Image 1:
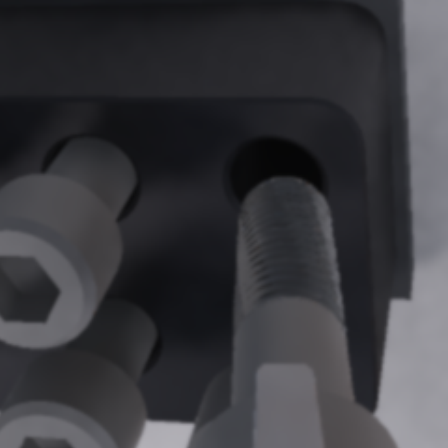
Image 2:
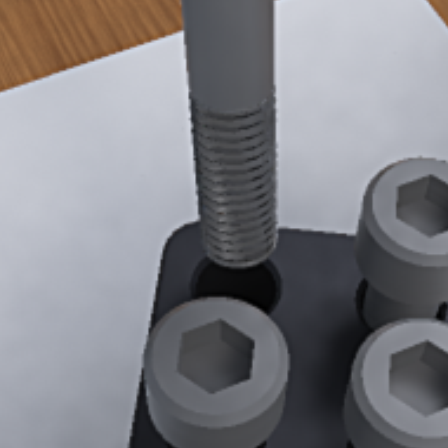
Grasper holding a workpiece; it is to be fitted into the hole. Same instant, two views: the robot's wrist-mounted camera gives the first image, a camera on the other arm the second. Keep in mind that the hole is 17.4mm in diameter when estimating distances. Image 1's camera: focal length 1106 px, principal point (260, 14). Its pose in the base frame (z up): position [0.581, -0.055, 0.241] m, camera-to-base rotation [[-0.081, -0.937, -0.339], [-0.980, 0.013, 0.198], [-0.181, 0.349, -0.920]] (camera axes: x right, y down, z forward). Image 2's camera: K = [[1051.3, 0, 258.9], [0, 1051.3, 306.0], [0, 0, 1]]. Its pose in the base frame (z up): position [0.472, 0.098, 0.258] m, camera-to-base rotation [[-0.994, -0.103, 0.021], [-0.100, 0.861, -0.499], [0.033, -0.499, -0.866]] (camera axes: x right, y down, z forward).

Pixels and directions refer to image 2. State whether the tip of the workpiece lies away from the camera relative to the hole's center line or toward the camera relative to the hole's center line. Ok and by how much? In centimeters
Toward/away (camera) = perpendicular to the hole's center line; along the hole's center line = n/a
Away, 0.36 cm
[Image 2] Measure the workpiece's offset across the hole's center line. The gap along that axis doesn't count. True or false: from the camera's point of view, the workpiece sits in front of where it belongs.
False
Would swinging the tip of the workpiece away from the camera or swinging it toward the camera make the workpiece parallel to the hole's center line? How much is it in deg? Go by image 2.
Away, 11°
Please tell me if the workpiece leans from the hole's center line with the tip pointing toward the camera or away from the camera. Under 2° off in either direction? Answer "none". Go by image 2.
Toward
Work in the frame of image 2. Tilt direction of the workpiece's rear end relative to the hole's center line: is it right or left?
Left
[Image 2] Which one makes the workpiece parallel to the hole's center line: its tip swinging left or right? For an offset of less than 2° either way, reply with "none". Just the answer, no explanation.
Left
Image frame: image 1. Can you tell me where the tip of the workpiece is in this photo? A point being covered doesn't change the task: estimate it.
(284, 217)
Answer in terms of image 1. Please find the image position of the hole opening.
(275, 183)
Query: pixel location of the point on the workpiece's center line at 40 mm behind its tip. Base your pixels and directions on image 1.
(290, 347)
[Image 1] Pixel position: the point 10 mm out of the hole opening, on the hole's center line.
(265, 211)
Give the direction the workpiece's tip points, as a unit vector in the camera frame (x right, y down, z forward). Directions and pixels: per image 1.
[0.00, -0.27, 0.96]
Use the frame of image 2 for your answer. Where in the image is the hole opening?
(236, 285)
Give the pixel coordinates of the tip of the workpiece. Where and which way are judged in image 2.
(239, 242)
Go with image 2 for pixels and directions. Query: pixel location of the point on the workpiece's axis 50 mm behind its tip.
(229, 36)
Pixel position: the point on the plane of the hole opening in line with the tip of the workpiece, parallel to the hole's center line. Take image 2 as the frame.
(238, 271)
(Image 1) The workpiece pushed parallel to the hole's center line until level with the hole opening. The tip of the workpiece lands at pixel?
(294, 184)
